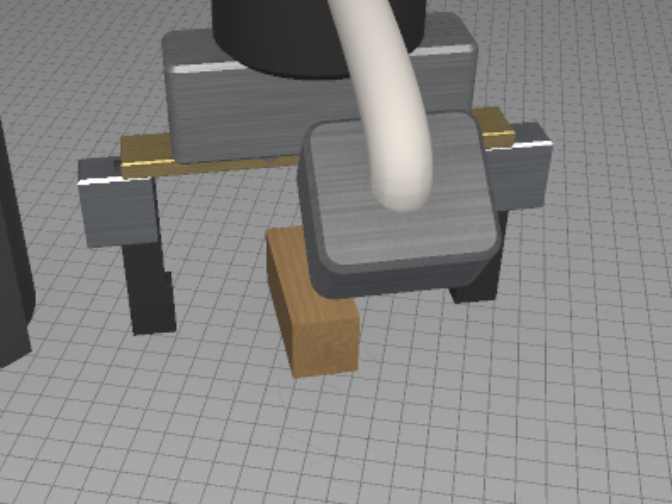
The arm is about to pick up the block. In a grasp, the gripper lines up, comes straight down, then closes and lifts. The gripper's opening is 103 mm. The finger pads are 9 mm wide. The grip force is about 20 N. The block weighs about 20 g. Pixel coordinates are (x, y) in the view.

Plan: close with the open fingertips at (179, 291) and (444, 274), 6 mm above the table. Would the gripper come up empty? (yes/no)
no
